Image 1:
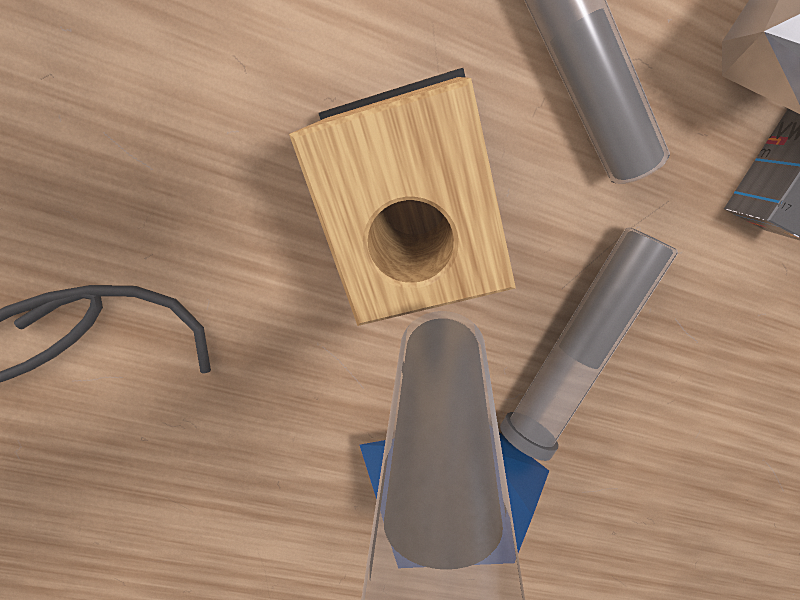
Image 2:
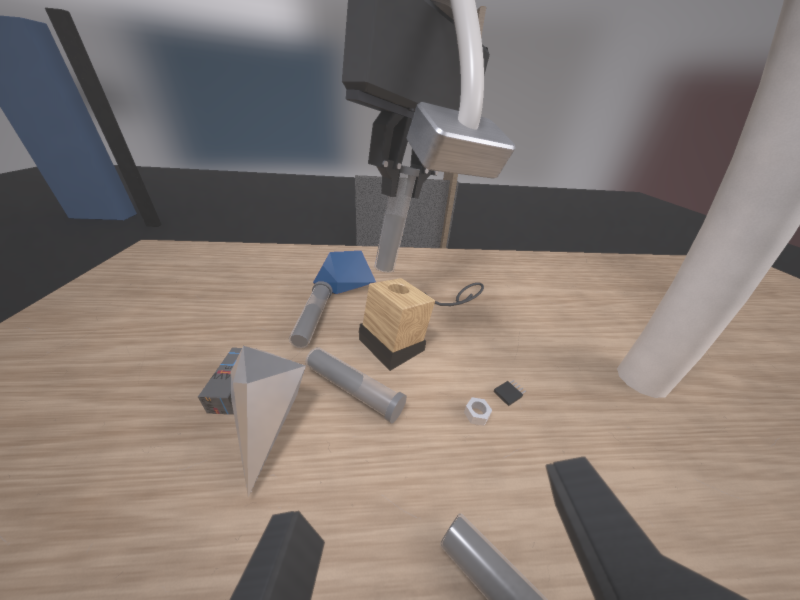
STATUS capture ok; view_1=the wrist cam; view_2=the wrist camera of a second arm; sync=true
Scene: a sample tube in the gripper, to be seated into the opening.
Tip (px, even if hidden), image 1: (442, 347)
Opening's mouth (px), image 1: (410, 244)
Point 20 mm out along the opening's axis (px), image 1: (407, 273)
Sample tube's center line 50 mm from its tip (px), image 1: (442, 503)
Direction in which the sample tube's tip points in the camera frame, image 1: [0.08, -0.41, 0.91]
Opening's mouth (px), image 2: (398, 288)
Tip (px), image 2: (384, 269)
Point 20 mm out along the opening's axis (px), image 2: (402, 269)
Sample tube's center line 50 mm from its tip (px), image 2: (394, 221)
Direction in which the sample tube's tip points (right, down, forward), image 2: [-0.22, 0.87, 0.45]
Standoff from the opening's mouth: 10 mm
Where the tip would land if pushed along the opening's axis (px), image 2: (382, 277)
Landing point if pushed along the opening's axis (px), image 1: (441, 328)
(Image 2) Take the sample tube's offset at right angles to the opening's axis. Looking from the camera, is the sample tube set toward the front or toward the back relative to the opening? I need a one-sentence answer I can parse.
It is set toward the back.
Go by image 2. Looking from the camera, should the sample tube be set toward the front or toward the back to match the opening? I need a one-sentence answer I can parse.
It should be set toward the front.
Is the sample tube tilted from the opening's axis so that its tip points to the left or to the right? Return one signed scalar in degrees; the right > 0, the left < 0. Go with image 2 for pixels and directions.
-1.4
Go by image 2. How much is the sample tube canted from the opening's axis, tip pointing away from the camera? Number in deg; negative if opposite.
-0.9
